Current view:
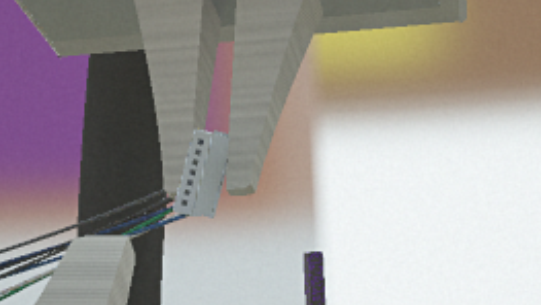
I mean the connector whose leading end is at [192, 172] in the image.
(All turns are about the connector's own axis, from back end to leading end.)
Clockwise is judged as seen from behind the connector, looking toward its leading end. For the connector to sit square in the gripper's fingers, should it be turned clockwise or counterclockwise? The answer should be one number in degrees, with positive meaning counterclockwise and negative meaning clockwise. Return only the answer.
-19
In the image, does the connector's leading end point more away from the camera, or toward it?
Toward
